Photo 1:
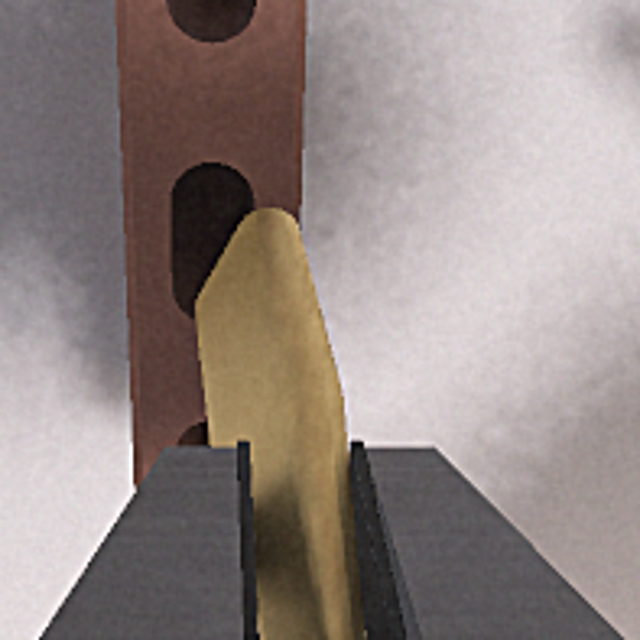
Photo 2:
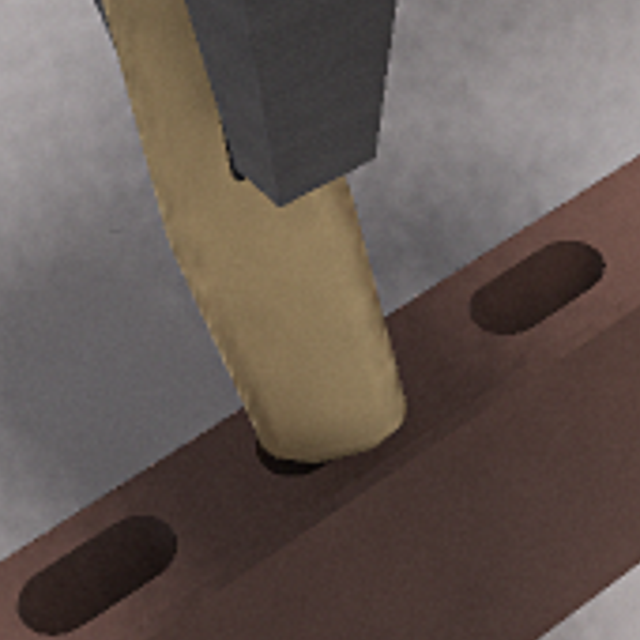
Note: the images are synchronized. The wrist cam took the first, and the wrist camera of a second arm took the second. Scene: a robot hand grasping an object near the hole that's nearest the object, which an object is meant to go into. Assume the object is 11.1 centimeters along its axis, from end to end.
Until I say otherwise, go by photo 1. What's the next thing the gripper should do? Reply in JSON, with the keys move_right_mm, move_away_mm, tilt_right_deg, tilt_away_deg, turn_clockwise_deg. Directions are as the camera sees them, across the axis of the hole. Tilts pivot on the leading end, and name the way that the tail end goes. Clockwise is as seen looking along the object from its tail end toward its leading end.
{"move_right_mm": -3.4, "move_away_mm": -1.1, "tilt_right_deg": -4, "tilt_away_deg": -6, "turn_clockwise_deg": -28}
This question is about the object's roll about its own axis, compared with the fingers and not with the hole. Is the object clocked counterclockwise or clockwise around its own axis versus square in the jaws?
Clockwise
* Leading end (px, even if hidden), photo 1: (243, 256)
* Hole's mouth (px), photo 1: (212, 245)
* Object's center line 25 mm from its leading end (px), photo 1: (266, 378)
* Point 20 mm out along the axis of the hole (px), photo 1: (211, 319)
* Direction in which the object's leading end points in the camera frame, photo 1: [-0.13, -0.59, 0.80]
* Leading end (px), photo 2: (339, 441)
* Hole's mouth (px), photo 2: (330, 422)
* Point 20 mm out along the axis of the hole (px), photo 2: (297, 287)
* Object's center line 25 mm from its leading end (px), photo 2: (287, 292)
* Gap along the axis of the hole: 0.6 mm
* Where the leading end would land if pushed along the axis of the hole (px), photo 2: (340, 444)
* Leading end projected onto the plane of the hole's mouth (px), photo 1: (243, 254)
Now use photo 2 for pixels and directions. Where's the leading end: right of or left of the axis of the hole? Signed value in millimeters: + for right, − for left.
0.6
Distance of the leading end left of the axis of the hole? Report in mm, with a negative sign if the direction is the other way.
-0.6
